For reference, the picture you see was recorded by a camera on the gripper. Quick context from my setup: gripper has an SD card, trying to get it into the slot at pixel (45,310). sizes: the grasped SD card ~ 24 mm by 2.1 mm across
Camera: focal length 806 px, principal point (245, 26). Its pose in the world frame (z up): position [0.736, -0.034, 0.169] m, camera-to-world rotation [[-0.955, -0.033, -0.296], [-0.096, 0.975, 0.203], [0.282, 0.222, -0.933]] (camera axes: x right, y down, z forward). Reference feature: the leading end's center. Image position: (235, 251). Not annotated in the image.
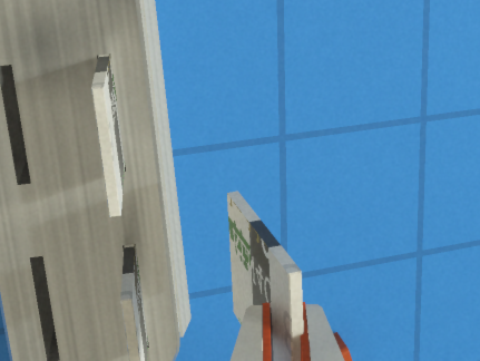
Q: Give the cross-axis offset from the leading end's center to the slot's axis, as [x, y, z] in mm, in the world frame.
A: [35.0, 23.3, -6.8]

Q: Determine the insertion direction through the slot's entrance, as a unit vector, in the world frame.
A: [-0.17, -0.03, -0.98]

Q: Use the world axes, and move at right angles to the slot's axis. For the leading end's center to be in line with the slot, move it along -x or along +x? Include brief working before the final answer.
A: Move right ≈ -36.5 mm, along [-0.98, -0.04, 0.17]
Move farther from the camera ≈ 21.9 mm, along [-0.04, 1.00, -0.03]
x: -36.5 × -0.98 + 21.9 × -0.04 = 34.9 mm
So: +x

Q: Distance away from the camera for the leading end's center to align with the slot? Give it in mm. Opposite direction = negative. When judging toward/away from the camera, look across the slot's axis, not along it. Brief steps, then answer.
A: Leading end at (235, 251), slot at (45, 310)
Gap along the axis ≈ 15.3 mm
Pushed straight in, it lands at (227, 213)
Its miss has a component of 96.2 px closer to the camera
Scale that way ≈ 4.39 px/mm
Offset = 96.2 / 4.39 = 21.9 mm
So: +21.9

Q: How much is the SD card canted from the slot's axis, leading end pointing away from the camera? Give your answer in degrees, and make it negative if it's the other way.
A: +4

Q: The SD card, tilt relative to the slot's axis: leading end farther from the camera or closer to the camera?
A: farther

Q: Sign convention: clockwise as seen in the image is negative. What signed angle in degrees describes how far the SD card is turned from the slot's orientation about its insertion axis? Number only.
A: -3

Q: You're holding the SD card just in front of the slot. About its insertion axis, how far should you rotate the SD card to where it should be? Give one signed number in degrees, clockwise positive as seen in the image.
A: -3°

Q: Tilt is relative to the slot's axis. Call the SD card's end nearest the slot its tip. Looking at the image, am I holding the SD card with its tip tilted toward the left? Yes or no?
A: Yes

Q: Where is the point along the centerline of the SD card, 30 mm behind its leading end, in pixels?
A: (293, 339)

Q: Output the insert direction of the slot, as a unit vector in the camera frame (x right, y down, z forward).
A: [-0.11, -0.24, 0.96]

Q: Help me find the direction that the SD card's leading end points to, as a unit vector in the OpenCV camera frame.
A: [-0.30, -0.18, 0.94]

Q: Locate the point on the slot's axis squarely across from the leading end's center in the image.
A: (34, 357)
